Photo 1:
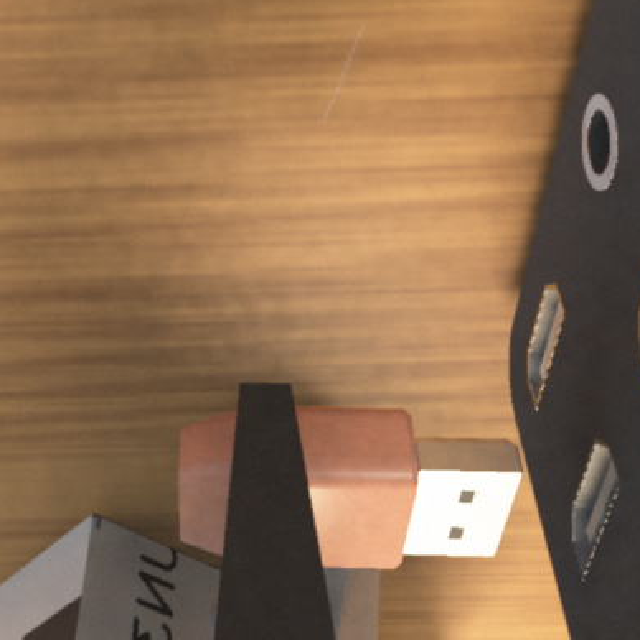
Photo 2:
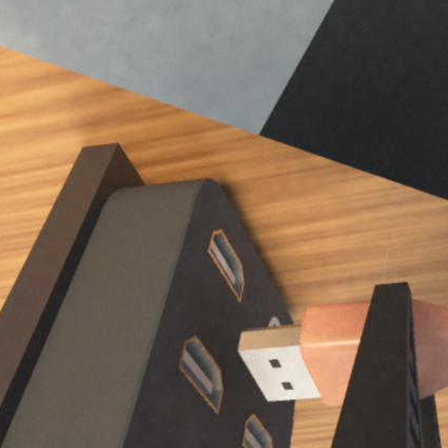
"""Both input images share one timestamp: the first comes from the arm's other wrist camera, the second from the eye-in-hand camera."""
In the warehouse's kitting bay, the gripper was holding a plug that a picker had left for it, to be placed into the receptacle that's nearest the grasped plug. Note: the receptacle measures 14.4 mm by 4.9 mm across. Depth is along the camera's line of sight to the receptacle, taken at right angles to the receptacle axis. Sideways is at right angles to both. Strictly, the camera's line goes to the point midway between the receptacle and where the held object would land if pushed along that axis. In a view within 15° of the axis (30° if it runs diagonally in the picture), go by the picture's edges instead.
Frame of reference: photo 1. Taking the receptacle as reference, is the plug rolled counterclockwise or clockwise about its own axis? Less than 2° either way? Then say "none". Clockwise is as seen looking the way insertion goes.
clockwise
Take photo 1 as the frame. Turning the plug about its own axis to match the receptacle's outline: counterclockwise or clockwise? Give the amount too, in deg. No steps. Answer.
3.0° counterclockwise
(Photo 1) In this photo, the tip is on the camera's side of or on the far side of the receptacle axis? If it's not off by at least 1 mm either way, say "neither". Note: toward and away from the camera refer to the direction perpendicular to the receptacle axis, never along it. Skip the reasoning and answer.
neither
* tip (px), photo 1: (504, 492)
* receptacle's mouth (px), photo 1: (592, 502)
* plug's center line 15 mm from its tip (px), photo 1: (337, 488)
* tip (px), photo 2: (255, 361)
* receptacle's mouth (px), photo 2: (203, 371)
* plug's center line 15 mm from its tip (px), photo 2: (356, 353)
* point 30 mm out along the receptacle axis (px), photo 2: (408, 354)
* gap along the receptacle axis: 7.6 mm
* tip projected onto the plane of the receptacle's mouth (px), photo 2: (204, 366)
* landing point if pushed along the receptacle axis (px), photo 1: (589, 494)
